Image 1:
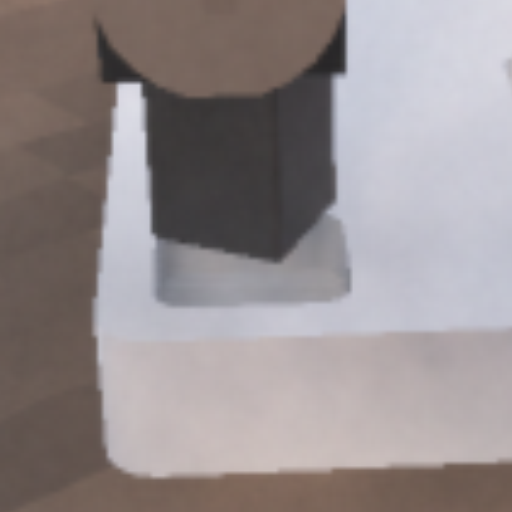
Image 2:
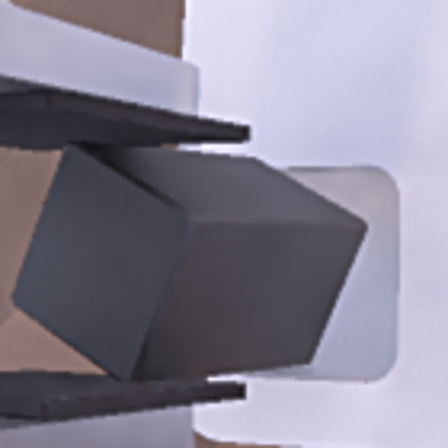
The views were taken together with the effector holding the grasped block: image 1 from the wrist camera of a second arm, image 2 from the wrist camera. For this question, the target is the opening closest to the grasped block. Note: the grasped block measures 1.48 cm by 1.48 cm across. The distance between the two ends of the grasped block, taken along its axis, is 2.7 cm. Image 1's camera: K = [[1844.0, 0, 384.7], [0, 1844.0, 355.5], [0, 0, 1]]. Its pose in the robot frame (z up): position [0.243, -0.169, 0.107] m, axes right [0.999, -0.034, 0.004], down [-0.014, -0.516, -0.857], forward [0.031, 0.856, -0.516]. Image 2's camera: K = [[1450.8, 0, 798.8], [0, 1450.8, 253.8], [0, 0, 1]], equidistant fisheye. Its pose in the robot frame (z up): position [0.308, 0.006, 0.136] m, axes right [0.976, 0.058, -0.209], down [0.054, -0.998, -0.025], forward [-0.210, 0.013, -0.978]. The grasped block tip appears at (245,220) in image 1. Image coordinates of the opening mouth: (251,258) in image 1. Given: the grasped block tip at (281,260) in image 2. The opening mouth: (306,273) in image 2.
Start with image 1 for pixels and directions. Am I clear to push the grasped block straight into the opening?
No. Roll the grasped block 26° anticlockwise, as seen from its rear end. Then push it straight in.
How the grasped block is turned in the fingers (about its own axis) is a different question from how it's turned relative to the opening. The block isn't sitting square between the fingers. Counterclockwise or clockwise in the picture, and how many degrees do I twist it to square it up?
Counterclockwise, 26°
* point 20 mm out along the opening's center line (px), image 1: (244,80)
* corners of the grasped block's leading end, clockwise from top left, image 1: (155,238), (215,181), (332,203), (278,263)
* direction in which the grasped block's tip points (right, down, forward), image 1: [-0.01, 0.84, 0.54]
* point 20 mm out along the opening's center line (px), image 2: (183,270)
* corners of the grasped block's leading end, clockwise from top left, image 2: (255,161), (367,226), (310,361), (201,292)
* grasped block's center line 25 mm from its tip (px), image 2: (114,261)
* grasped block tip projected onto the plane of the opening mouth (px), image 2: (302,260)
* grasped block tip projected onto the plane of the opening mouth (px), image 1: (246,252)
